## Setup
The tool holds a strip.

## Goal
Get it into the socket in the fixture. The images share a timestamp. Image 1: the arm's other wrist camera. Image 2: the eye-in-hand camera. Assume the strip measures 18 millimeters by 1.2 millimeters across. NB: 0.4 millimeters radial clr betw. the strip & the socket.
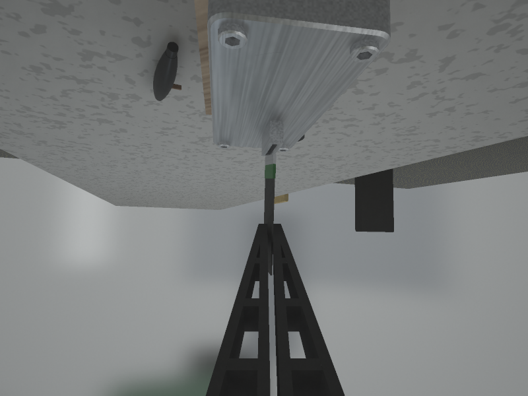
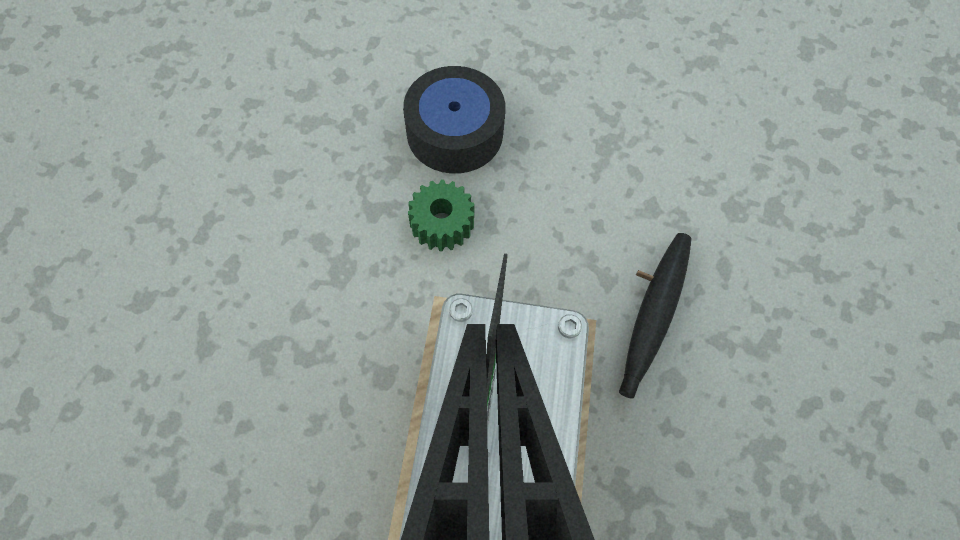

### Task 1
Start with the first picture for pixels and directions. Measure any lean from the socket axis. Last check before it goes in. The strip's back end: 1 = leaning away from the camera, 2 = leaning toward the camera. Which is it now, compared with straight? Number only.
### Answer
1
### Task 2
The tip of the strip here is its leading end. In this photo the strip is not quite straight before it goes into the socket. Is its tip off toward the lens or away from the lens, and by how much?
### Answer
Toward the lens, 9°
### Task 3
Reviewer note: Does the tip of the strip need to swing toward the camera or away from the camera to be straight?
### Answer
The tip needs to swing 9° away from the camera.
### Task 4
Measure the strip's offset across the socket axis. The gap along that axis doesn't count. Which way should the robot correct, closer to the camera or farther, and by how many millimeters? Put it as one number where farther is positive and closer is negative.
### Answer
-2.0 mm
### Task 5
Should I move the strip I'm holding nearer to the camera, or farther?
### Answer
I should move it nearer.
